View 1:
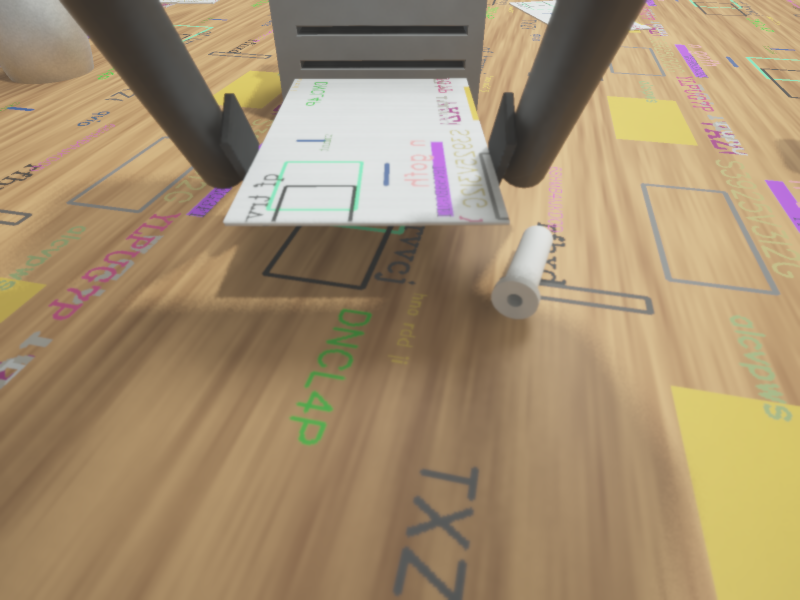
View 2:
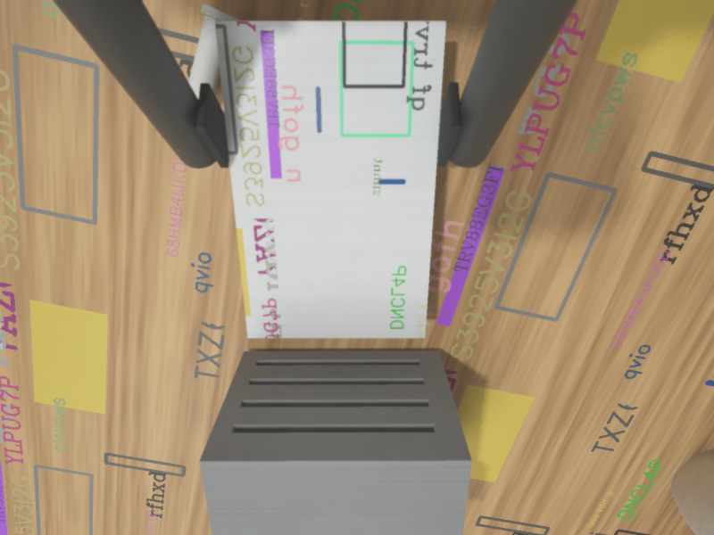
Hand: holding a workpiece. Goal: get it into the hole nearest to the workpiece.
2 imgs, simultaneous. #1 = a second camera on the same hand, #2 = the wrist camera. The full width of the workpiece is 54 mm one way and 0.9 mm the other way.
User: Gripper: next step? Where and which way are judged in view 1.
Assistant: It's lined up and straight, so guide it straight in.
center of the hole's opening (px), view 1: (382, 64)
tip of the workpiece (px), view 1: (380, 80)
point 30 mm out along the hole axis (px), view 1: (380, 94)
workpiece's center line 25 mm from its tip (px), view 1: (377, 108)
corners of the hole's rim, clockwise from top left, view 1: (300, 61), (464, 60), (464, 68), (301, 69)
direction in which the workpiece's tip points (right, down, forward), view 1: [0.00, -0.64, 0.77]
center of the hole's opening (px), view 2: (336, 381)
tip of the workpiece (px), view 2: (336, 337)
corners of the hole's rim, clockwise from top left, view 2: (250, 379), (423, 378), (424, 383), (248, 384)
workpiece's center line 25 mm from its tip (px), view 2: (335, 262)
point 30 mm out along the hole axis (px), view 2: (334, 297)
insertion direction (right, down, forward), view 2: [0.00, 0.92, 0.38]
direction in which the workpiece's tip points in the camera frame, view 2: [0.00, 0.92, 0.38]
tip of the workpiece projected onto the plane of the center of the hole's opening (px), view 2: (337, 381)
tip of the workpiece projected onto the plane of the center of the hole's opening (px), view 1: (381, 65)
